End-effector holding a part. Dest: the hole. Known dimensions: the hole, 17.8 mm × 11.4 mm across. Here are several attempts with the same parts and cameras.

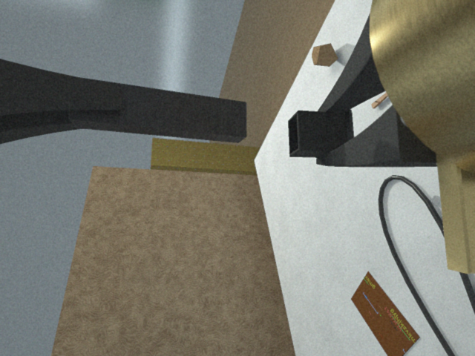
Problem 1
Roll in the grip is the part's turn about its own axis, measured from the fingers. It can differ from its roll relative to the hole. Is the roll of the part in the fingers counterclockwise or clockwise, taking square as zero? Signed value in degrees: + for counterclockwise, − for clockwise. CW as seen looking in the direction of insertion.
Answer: 0

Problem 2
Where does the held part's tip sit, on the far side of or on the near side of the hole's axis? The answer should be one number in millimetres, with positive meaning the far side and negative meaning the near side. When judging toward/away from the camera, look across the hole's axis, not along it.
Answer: -2

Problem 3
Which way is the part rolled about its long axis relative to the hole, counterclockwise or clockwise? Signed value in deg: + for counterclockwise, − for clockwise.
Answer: -1
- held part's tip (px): (243, 123)
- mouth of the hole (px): (293, 134)
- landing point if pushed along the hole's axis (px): (295, 125)

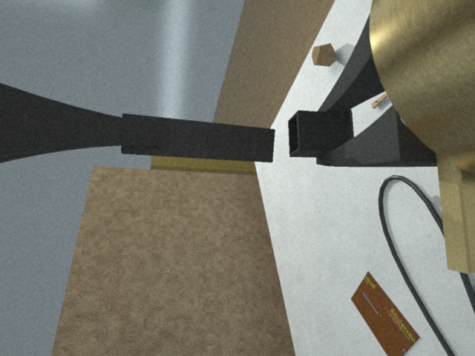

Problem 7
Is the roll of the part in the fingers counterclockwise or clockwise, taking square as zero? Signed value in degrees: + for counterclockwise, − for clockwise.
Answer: 0

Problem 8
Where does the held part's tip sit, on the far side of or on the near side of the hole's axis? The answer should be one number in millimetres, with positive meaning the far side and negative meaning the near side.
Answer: +5

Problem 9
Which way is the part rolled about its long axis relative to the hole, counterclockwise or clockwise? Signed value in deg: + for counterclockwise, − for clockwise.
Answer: -14
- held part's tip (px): (270, 146)
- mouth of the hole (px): (293, 134)
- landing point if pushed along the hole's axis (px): (289, 146)

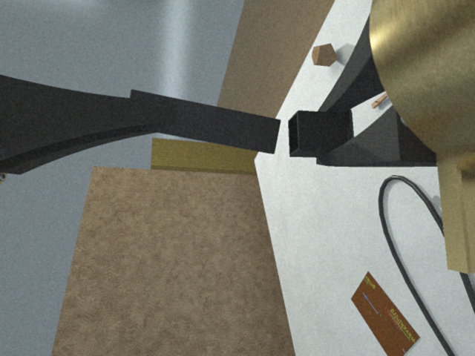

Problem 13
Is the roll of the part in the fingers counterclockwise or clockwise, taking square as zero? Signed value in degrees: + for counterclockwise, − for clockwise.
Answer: -11

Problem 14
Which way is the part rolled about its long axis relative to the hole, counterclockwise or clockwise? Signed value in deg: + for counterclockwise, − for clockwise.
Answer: -15
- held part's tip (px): (275, 137)
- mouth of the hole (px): (293, 134)
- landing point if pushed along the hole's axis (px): (292, 138)
